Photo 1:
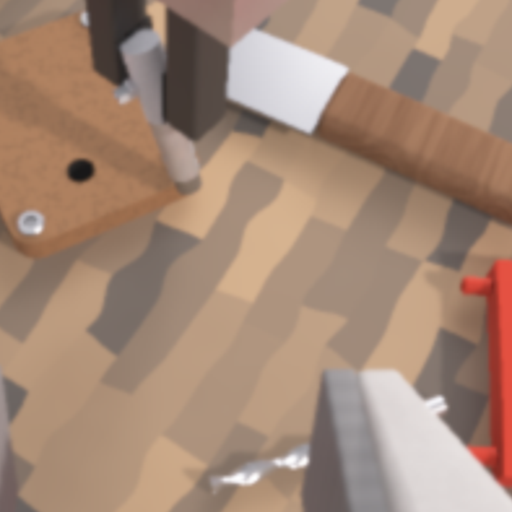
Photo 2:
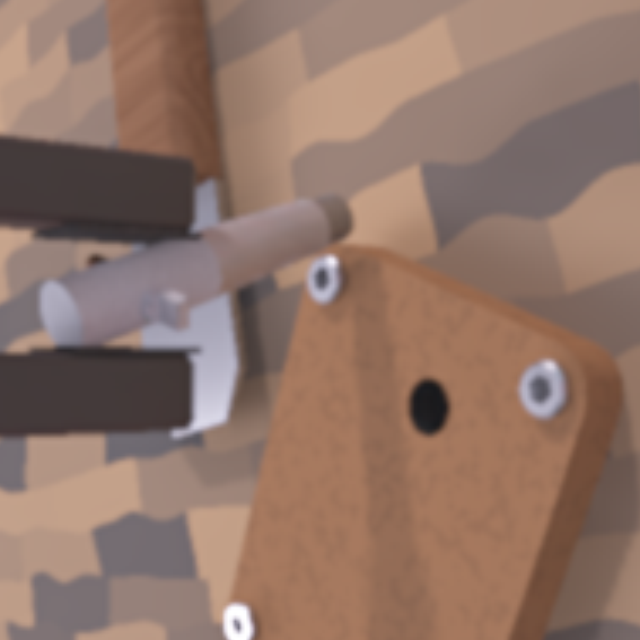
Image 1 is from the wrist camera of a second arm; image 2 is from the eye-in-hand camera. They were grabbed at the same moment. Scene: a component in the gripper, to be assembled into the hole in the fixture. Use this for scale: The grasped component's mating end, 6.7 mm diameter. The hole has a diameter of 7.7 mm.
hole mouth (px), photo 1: (80, 170)
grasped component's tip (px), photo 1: (189, 186)
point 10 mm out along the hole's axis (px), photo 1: (77, 148)
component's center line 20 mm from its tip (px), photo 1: (169, 126)
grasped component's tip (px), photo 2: (337, 216)
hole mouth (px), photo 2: (428, 407)
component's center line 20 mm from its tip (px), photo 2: (225, 257)
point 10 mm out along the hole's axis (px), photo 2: (372, 409)
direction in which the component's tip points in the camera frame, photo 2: [0.69, -0.33, 0.64]
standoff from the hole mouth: 4 mm
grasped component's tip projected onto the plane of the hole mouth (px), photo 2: (358, 219)
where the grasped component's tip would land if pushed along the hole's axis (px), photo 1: (189, 194)

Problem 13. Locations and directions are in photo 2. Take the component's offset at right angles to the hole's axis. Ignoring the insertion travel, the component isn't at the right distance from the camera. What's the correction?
Bring it closer to the camera.

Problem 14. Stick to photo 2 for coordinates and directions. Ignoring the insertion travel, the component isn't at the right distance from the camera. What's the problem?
It's too far from the camera.

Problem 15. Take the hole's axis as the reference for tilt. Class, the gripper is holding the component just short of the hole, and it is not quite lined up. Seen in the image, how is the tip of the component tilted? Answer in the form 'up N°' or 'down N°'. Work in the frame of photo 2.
up 20°

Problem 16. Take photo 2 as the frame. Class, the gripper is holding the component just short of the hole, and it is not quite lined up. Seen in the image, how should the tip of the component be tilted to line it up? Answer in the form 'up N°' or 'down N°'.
down 20°

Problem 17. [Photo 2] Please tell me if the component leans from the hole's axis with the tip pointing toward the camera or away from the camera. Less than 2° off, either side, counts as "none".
none

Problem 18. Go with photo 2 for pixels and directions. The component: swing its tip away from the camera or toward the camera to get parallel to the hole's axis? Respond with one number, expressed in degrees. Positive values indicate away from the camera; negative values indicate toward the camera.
-1
